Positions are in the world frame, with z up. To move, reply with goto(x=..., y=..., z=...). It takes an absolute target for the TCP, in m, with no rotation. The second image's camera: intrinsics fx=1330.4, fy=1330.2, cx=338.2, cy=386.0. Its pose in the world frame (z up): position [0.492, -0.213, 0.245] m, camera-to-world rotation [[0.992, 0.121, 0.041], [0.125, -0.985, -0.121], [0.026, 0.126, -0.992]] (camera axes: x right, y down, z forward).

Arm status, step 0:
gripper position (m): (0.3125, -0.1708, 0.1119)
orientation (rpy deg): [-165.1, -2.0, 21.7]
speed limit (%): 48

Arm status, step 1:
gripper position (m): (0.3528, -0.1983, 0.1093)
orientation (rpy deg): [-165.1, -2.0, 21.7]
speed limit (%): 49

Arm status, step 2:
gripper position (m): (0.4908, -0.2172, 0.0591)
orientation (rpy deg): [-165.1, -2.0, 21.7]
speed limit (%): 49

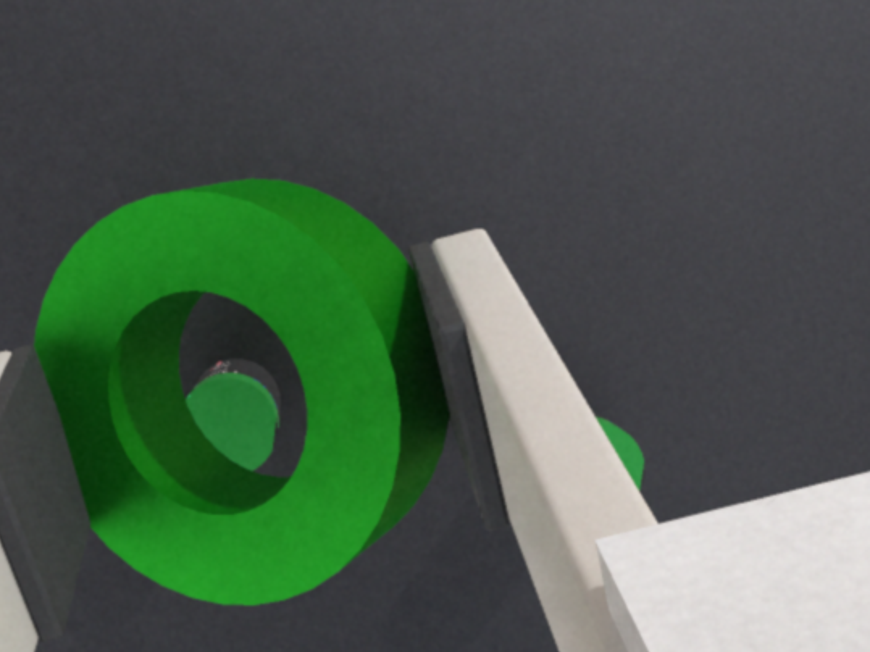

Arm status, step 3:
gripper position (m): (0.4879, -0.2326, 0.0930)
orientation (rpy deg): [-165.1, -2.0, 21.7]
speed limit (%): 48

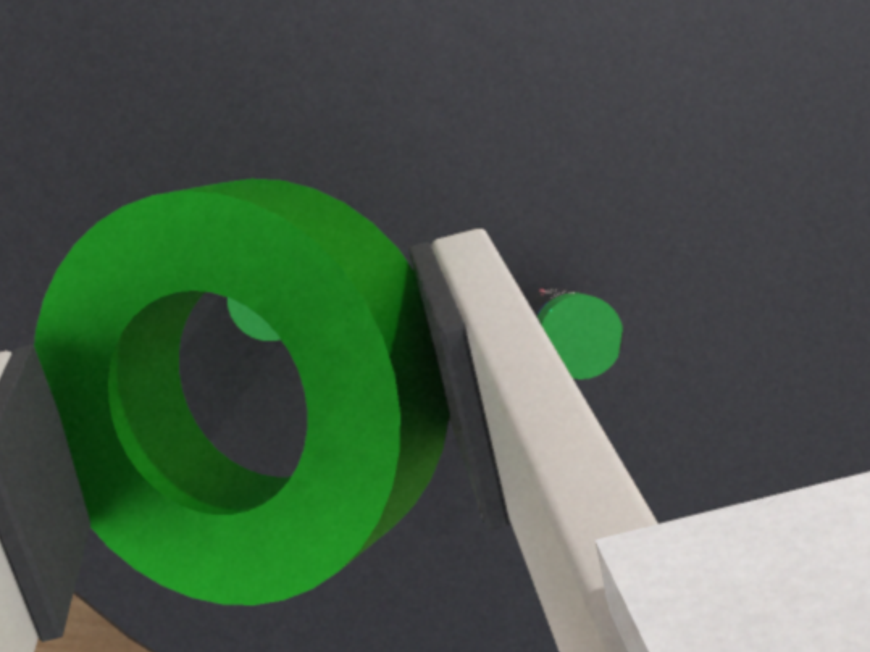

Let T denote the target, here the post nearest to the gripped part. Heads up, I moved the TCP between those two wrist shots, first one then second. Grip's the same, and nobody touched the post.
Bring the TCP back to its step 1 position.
goto(x=0.3528, y=-0.1983, z=0.1093)

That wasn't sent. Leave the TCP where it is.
goto(x=0.4879, y=-0.2326, z=0.0930)

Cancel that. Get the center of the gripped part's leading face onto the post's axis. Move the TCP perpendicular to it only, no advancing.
goto(x=0.4860, y=-0.2269, z=0.0930)
